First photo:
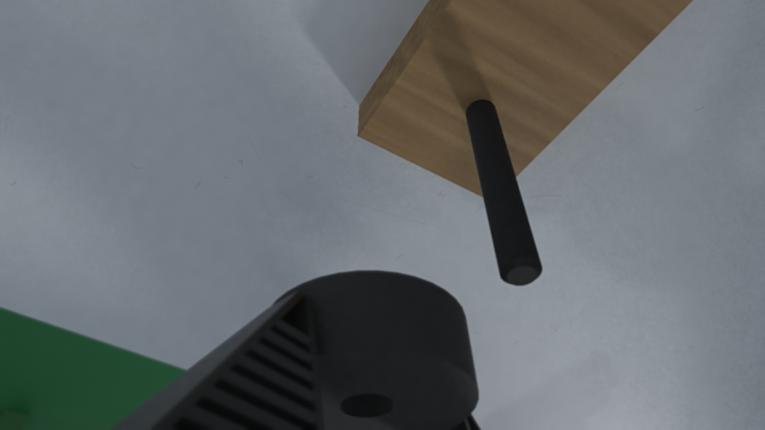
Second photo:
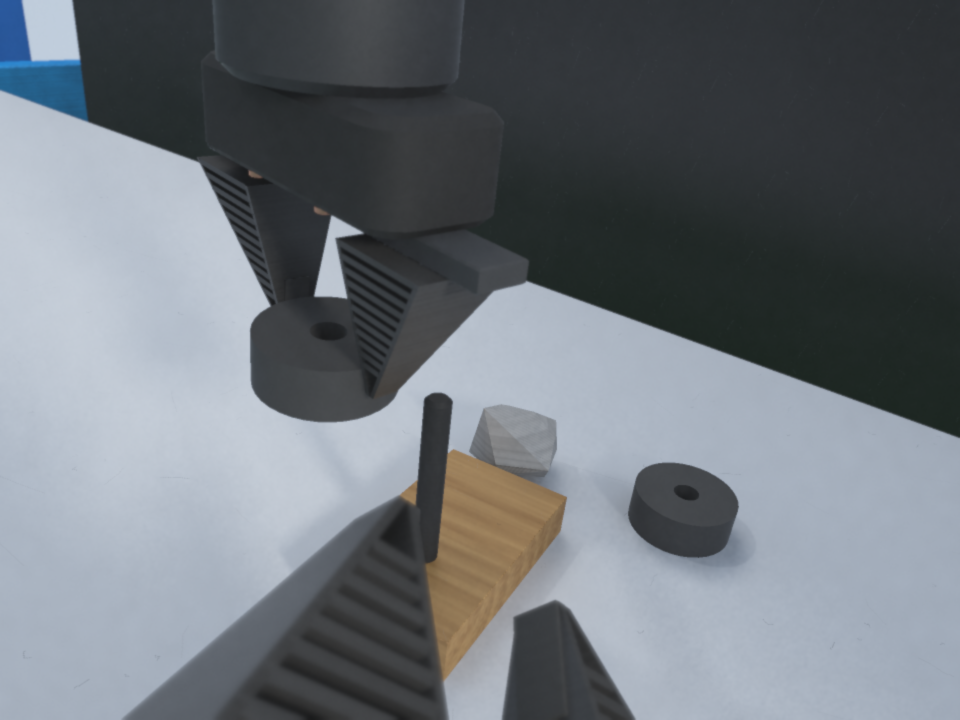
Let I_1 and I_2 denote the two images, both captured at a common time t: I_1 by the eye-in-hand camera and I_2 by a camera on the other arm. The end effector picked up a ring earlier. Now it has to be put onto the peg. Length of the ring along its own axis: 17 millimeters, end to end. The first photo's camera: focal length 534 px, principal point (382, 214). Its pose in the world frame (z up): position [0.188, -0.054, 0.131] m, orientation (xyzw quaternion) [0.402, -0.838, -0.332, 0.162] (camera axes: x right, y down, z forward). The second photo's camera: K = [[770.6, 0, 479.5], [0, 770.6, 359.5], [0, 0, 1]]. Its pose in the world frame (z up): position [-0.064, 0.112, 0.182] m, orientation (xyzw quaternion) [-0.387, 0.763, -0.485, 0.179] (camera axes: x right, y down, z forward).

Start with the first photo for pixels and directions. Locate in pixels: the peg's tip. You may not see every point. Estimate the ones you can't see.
(522, 276)

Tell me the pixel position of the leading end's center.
(365, 330)

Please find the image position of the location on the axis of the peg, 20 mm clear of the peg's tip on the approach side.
(542, 357)

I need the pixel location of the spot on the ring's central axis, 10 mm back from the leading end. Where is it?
(366, 373)

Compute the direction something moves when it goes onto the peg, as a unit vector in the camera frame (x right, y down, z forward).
[0.00, -0.69, 0.73]

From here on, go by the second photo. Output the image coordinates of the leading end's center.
(326, 379)

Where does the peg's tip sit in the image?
(438, 397)

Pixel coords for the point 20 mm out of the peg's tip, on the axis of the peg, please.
(443, 341)

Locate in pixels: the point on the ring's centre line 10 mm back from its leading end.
(327, 351)

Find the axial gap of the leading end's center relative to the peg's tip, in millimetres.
8.1

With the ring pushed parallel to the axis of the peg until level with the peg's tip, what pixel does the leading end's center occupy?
(326, 403)

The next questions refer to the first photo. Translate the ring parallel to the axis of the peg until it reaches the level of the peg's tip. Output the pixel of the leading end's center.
(366, 300)

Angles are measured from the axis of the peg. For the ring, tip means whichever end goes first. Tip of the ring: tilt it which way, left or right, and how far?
2° to the right

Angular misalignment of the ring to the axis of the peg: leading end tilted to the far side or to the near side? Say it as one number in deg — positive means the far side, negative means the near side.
-3

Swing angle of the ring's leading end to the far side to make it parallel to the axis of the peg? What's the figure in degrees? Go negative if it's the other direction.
3

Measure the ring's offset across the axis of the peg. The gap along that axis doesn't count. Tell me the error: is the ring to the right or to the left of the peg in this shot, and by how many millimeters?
To the left, 35.0 millimeters

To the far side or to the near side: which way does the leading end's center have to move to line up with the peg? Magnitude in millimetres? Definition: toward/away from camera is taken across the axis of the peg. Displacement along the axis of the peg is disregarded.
3.4 mm to the near side

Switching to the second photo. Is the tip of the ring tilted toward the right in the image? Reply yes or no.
no
